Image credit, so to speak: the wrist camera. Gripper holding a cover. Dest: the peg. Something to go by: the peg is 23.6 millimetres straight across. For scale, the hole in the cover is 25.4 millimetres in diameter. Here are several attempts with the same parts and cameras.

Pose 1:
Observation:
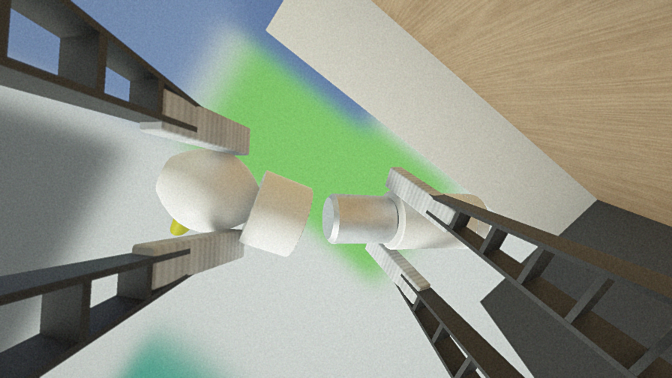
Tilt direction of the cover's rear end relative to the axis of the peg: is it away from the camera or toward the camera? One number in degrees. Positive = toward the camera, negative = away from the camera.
2
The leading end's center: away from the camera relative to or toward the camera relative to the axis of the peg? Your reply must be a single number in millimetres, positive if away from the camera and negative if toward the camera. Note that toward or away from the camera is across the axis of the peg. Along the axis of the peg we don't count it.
-14.0
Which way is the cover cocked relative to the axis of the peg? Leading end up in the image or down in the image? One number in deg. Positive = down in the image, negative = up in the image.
18
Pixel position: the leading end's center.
[298, 221]

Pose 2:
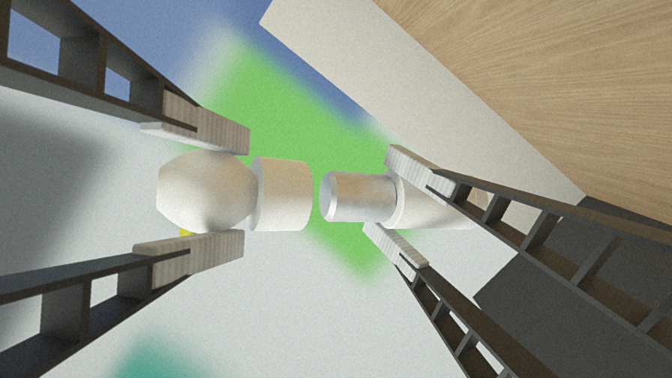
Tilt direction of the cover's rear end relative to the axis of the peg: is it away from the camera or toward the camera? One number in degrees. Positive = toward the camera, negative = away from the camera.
10
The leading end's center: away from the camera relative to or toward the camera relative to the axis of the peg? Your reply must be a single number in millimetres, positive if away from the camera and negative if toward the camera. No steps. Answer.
-6.2
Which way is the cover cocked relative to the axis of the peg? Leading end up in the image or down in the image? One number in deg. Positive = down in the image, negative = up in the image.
1
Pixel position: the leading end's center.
[299, 195]

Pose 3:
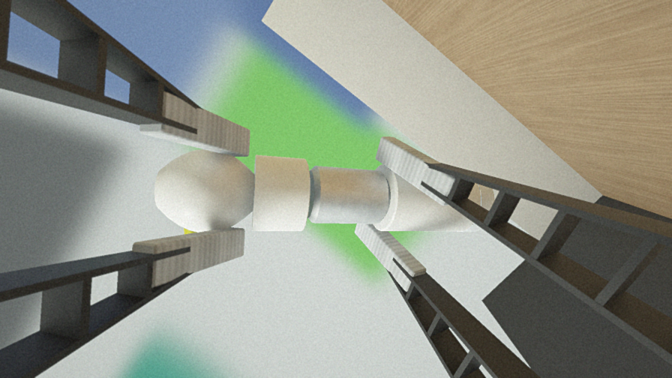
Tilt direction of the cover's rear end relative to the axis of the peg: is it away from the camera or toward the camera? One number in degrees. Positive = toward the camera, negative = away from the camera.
0
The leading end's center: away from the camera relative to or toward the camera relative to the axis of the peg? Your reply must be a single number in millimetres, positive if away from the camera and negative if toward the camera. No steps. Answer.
-0.3
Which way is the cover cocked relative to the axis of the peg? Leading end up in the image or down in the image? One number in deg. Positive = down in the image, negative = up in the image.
0
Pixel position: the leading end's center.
[302, 194]

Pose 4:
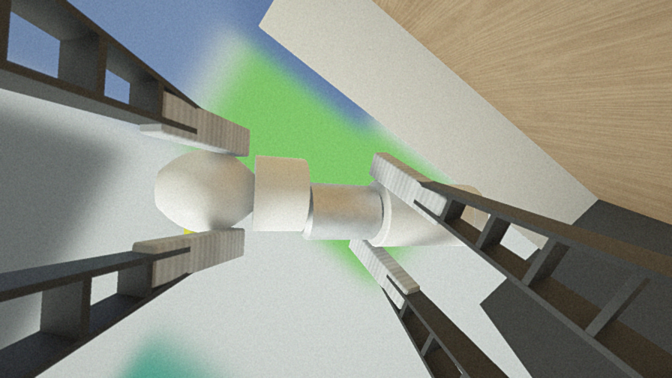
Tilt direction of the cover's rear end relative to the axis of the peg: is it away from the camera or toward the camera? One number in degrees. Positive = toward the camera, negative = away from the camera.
0
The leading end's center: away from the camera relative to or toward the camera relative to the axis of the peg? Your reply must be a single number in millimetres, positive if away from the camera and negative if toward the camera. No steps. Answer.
-0.6
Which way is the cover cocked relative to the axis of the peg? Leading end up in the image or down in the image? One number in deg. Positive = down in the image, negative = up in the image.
0
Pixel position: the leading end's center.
[302, 194]

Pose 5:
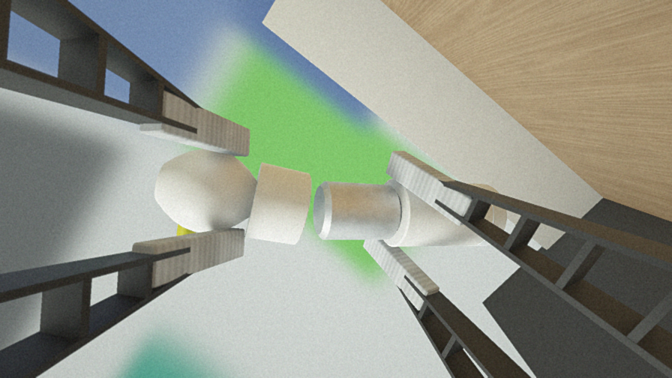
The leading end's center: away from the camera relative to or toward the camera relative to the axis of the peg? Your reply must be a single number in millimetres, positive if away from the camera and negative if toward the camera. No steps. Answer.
3.5
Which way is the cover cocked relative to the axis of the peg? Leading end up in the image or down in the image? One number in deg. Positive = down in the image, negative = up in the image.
9
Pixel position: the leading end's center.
[301, 208]

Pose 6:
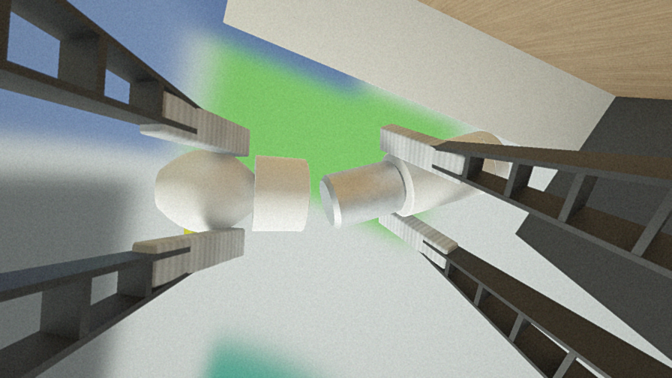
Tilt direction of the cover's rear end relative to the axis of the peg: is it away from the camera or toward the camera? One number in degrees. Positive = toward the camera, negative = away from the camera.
4
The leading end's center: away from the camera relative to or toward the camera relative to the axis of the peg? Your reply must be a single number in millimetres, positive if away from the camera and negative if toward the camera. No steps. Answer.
-1.4
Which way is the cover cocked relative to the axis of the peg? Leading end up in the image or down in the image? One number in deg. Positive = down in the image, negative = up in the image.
16
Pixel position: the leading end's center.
[302, 194]

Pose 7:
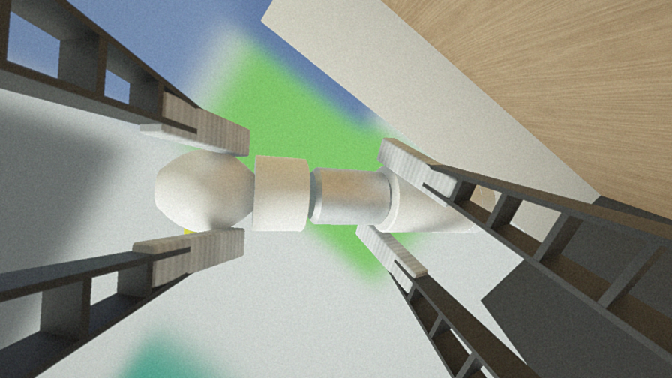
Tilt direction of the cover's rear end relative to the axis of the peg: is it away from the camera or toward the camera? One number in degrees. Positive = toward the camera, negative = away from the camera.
0
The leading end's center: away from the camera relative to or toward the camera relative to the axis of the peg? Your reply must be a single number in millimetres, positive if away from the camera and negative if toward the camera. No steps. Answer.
0.0
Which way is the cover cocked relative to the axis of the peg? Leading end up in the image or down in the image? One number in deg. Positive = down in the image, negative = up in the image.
0
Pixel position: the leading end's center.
[302, 194]

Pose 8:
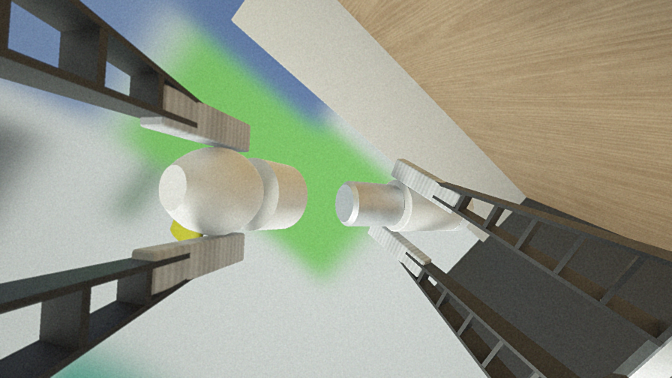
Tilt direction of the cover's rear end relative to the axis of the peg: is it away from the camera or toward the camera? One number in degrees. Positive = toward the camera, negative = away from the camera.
34
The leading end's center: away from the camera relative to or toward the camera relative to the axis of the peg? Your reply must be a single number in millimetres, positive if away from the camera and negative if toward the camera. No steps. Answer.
-2.3
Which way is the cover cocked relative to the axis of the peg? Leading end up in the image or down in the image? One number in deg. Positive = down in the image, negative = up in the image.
1
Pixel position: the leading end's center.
[281, 196]
